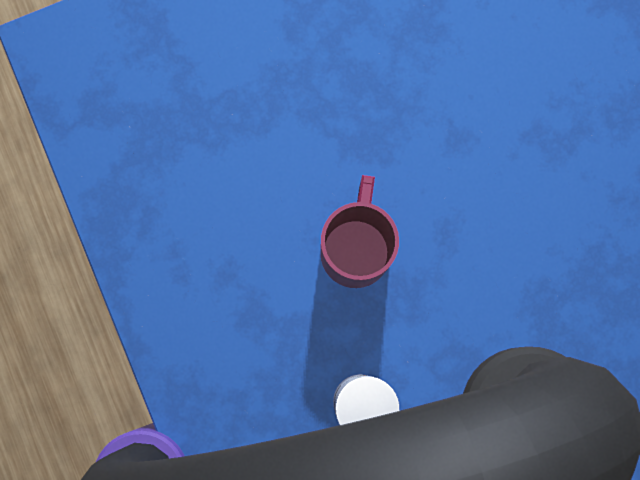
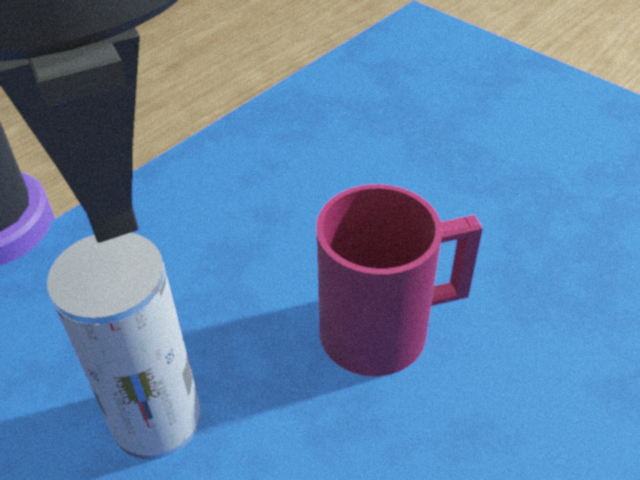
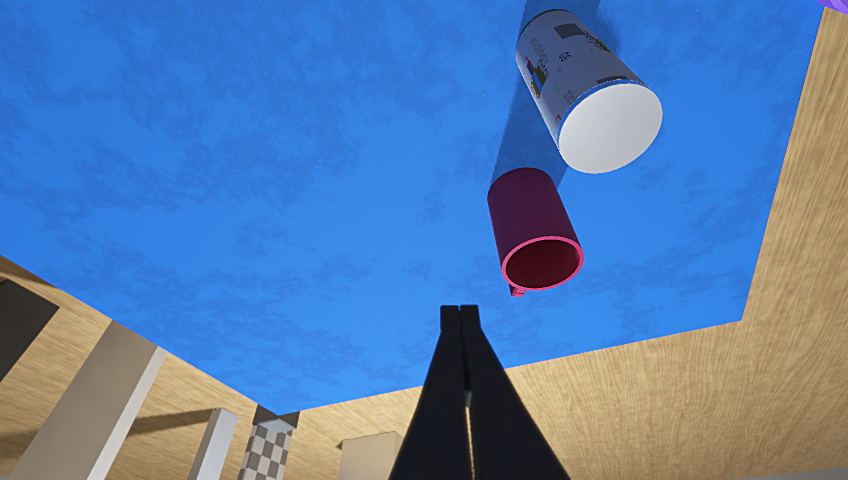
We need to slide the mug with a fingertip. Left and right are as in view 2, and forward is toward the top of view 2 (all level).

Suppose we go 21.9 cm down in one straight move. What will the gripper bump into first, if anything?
Nothing
